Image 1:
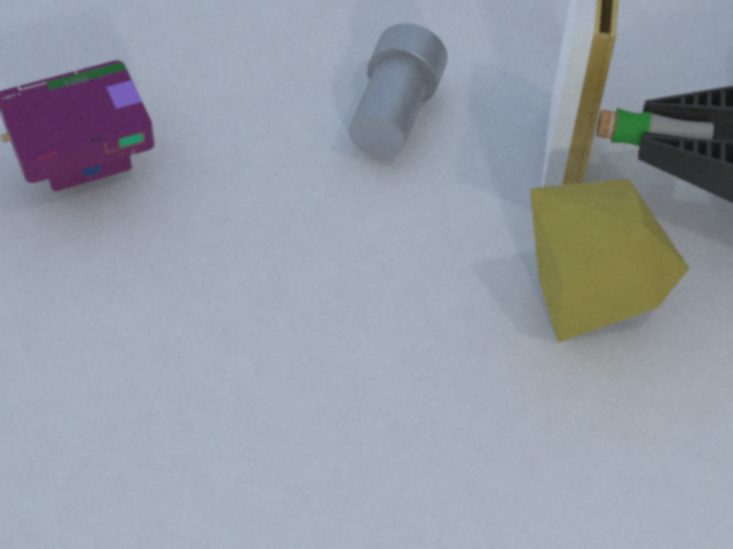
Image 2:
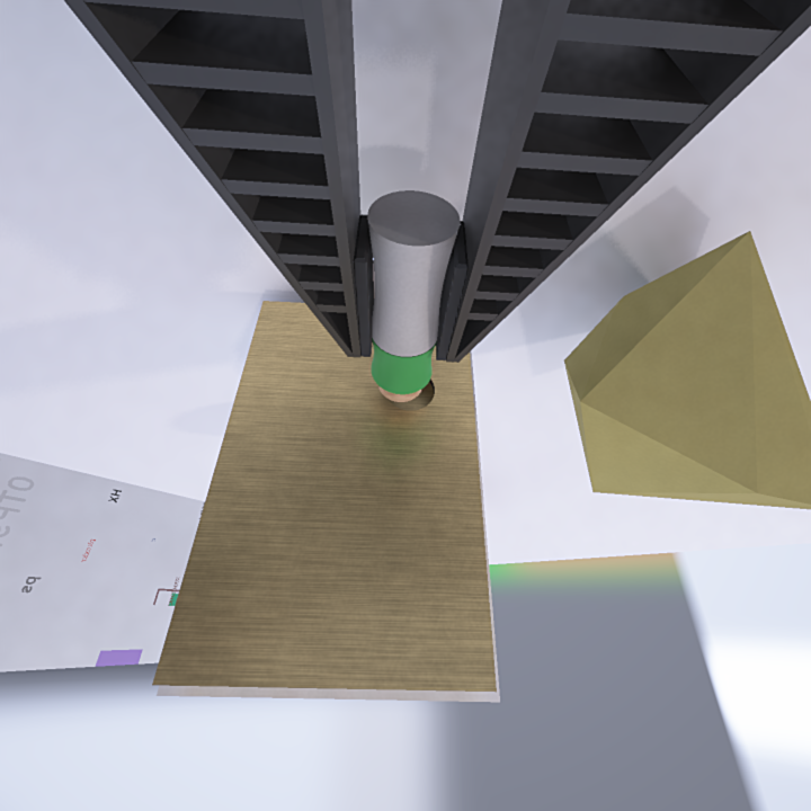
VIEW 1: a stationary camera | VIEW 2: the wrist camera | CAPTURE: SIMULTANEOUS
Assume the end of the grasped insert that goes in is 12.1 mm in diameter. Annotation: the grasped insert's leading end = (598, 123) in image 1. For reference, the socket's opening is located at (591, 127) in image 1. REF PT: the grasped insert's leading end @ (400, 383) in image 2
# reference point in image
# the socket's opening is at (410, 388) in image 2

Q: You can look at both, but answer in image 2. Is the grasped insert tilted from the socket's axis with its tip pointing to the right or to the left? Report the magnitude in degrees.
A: 0 deg
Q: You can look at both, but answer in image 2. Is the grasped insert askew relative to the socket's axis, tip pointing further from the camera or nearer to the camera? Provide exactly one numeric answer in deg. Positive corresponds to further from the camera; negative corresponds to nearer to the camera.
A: -1
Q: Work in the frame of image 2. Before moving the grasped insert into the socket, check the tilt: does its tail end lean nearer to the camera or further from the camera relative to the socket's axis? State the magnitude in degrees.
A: Further, 1 deg
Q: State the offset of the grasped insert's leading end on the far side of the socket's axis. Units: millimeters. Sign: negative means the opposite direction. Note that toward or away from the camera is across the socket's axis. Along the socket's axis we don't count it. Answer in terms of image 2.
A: -1
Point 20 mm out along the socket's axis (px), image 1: (637, 133)
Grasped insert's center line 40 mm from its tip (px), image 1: (691, 137)
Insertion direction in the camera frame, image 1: [-0.99, -0.14, 0.09]
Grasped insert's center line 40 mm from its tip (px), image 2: (410, 257)
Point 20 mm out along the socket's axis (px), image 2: (415, 342)
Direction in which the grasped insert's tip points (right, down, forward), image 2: [-0.06, 0.52, 0.85]
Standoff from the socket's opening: 3 mm
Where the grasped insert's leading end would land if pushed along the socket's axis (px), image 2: (399, 389)
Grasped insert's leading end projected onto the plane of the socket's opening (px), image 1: (592, 122)
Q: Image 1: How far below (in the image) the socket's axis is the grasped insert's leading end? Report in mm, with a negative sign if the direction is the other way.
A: -2
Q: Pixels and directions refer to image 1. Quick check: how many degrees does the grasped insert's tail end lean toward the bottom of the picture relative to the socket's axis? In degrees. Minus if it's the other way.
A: 1
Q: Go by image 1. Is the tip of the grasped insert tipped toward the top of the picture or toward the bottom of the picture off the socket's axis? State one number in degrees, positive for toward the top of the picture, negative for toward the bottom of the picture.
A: 1
